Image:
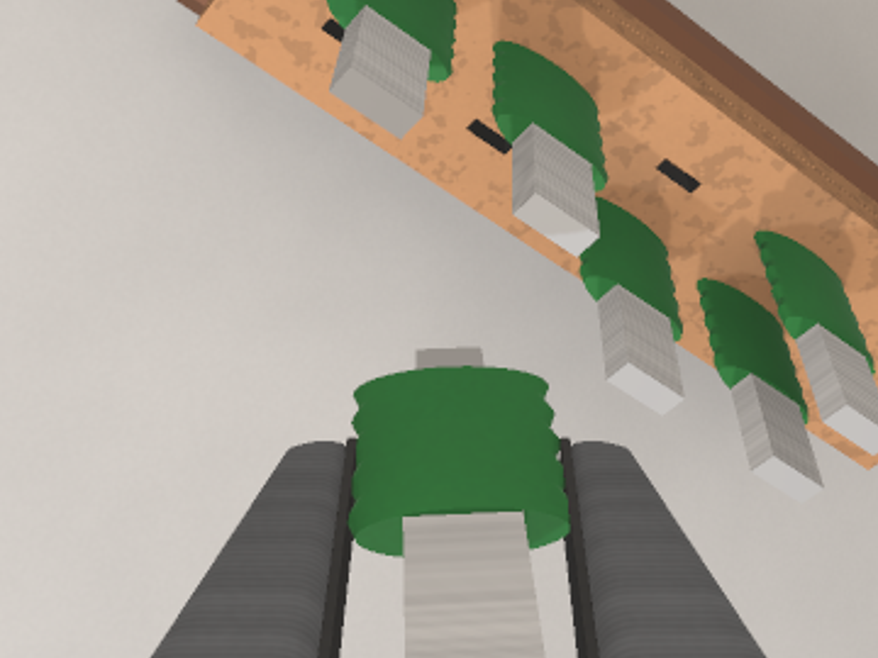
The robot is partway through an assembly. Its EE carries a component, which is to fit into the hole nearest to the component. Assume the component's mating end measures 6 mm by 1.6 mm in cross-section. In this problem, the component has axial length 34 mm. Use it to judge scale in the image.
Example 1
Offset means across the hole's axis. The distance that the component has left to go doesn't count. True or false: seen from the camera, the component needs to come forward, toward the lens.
False
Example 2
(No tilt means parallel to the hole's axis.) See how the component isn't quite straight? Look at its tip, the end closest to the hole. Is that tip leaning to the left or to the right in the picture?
Left
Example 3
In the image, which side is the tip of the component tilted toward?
Left
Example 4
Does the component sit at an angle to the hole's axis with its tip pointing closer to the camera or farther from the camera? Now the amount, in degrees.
9.1° farther
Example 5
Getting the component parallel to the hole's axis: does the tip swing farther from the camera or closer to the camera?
closer
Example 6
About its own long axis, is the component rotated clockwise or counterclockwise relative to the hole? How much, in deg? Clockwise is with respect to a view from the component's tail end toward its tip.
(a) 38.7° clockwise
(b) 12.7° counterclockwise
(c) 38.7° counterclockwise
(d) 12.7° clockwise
c
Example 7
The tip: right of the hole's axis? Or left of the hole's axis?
left
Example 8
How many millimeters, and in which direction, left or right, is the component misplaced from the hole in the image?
3.6 mm, left
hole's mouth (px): (490, 136)
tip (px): (448, 355)
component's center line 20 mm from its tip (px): (462, 522)
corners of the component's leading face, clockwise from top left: (415, 349), (481, 346), (481, 361), (415, 363)
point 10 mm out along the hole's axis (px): (489, 182)
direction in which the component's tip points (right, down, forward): [-0.06, -0.35, 0.94]
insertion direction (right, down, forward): [0.04, -0.49, 0.87]
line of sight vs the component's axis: 36.3°
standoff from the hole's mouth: 4.47 cm
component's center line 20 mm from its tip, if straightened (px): (436, 553)
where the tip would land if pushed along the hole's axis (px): (463, 96)
